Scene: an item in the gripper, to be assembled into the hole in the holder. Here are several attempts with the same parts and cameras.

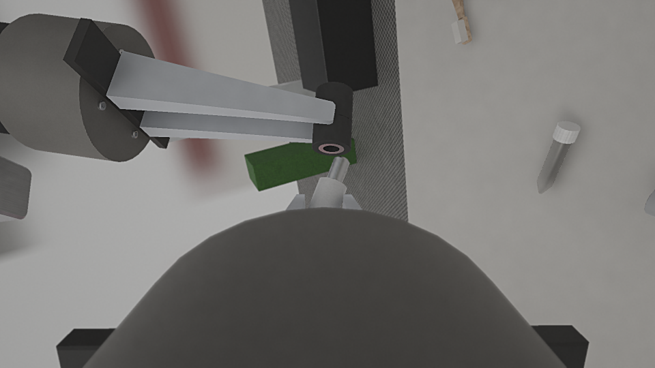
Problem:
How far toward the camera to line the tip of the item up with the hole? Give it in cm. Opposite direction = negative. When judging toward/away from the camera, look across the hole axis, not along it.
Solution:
-1.10
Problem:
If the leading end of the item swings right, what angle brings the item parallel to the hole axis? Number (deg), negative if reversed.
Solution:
-17
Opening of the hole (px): (331, 148)

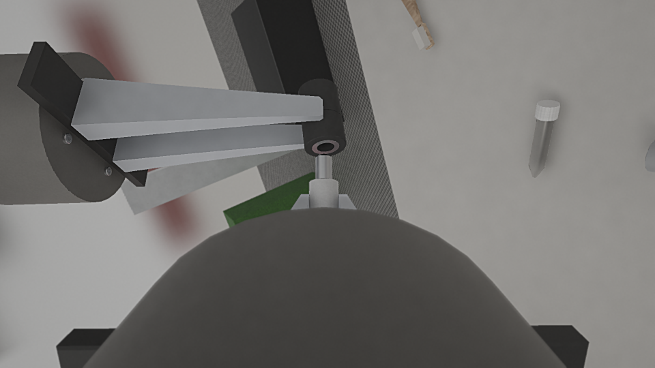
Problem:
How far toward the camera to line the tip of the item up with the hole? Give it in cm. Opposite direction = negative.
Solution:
+0.15
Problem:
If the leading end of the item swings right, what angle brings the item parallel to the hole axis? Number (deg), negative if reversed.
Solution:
-7
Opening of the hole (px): (325, 147)

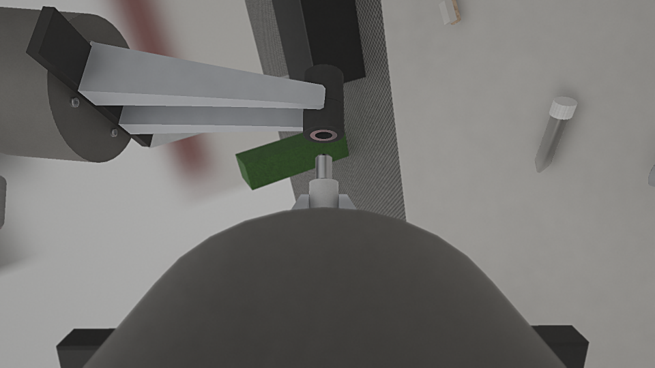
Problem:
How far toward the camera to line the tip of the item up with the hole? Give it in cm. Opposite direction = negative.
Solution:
0.00
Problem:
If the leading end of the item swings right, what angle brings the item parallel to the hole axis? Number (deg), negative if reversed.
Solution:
0
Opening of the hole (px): (323, 135)

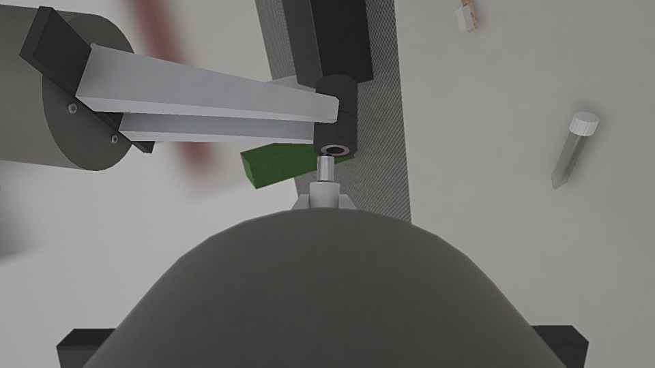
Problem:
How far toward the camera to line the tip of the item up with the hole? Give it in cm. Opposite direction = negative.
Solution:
+0.45
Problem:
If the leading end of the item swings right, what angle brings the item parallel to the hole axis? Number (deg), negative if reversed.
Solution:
-1
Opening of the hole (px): (335, 150)

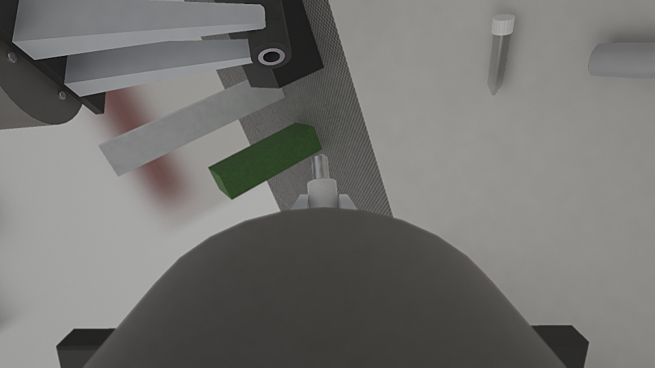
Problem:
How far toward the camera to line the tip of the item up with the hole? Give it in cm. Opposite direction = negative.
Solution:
+0.93
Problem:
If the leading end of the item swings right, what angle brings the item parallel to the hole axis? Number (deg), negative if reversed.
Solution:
-6
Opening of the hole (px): (271, 56)

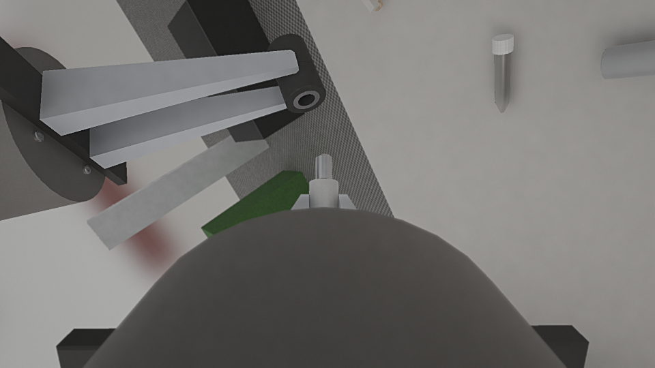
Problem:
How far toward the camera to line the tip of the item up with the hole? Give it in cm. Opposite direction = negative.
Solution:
+1.12
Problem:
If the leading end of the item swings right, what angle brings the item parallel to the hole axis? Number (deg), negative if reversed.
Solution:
-20
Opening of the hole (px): (306, 100)
